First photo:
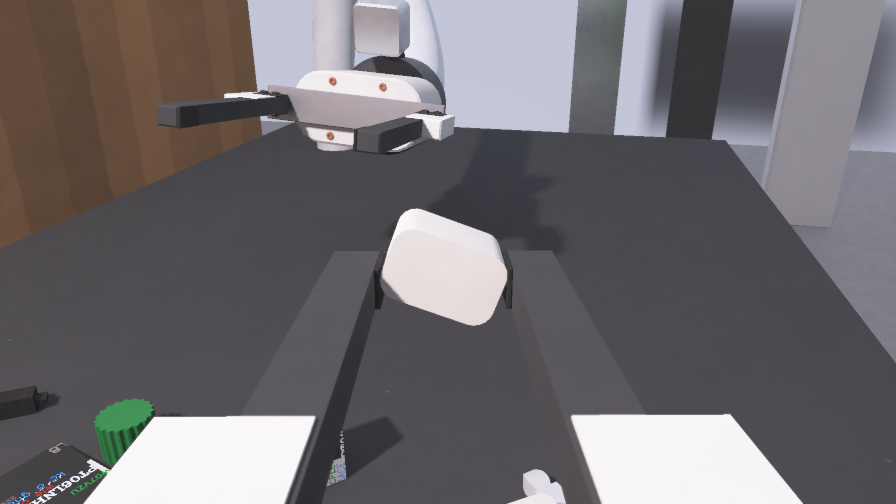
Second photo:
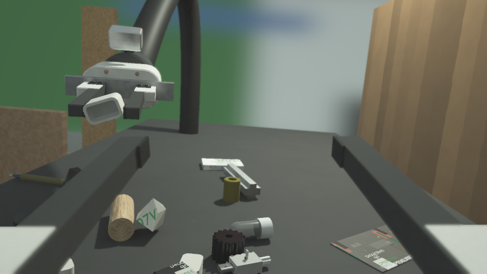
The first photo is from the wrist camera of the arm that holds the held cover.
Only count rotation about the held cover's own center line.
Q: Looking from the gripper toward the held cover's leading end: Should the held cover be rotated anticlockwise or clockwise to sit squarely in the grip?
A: anticlockwise

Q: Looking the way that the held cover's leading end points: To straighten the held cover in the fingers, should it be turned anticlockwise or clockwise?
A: anticlockwise

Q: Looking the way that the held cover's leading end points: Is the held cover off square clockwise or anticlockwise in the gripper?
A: clockwise

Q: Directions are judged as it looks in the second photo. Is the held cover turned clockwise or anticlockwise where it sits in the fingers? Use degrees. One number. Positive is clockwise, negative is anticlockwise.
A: -20
